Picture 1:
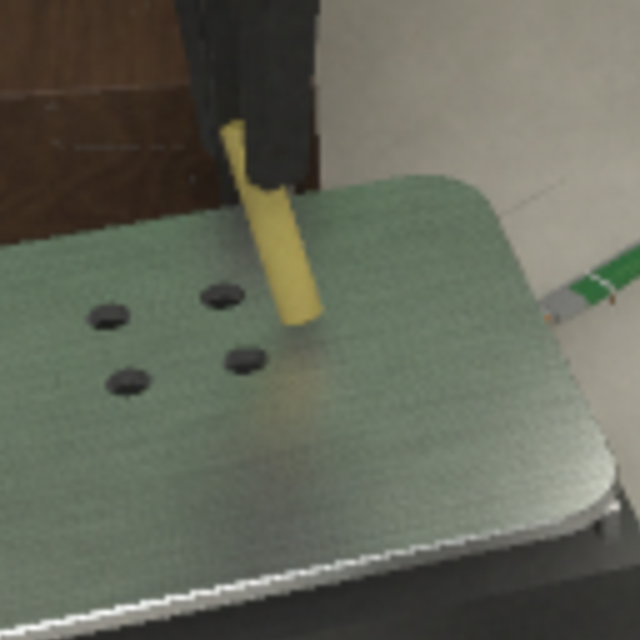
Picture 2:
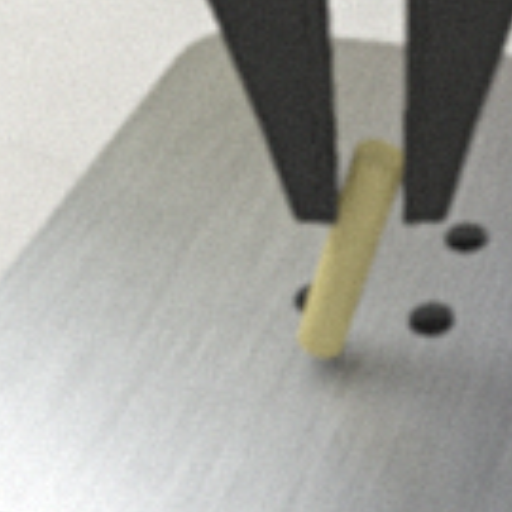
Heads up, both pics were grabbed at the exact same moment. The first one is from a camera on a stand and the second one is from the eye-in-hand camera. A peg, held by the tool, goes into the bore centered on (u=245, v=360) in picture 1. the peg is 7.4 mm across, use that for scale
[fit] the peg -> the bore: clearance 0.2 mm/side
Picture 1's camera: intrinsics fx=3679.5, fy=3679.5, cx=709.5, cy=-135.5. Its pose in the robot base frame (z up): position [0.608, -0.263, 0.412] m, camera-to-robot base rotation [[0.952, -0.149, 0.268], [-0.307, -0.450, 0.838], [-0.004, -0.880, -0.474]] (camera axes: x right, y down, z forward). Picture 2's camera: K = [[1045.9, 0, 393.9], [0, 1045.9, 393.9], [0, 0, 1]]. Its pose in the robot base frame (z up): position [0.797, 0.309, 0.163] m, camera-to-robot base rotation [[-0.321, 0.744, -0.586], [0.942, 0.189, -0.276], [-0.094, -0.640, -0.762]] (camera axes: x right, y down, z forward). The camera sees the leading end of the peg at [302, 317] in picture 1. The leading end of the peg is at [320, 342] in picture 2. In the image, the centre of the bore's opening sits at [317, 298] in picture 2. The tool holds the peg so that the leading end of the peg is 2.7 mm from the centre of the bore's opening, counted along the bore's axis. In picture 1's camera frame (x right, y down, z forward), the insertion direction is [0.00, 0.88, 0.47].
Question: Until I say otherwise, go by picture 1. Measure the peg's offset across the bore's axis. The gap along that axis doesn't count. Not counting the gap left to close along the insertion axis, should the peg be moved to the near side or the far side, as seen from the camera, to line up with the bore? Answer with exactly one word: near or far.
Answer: near
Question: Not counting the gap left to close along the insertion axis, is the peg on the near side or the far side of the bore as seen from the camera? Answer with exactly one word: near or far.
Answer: far
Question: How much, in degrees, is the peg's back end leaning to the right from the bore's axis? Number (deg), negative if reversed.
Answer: -13
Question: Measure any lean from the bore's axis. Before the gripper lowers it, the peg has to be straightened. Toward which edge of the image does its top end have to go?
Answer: Right
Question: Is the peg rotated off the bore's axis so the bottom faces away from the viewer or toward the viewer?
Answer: toward
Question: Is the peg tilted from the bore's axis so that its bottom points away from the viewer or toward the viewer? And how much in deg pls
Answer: toward, 18°
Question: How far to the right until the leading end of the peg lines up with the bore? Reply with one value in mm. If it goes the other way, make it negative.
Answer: -10.2
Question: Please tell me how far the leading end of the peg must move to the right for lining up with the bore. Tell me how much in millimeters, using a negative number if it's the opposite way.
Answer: -10.2
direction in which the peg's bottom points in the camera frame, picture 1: [0.27, 0.94, 0.21]
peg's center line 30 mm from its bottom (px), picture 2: [370, 188]
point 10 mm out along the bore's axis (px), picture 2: [307, 254]
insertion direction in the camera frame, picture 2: [0.09, 0.64, 0.76]
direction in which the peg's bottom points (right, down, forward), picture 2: [-0.28, 0.66, 0.70]
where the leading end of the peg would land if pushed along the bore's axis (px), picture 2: [322, 353]
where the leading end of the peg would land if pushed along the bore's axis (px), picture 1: [303, 330]
